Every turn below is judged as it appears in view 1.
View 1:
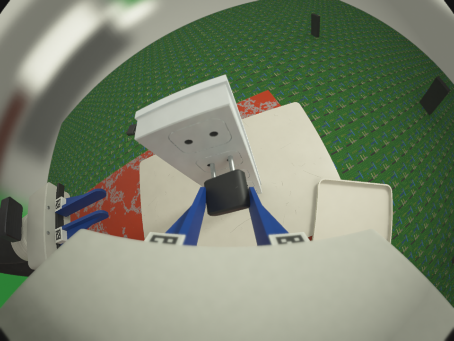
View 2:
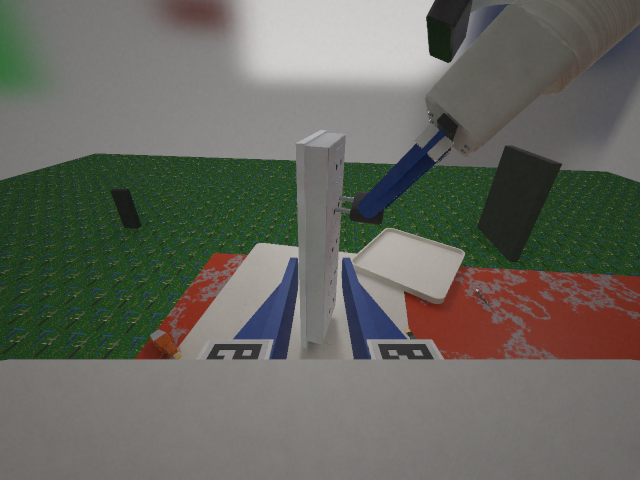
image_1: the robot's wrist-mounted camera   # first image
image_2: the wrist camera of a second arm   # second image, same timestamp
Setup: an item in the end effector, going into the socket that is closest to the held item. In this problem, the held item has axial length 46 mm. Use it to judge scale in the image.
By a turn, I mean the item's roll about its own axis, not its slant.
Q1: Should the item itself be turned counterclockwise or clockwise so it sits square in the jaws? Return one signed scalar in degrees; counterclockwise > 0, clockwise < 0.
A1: -30
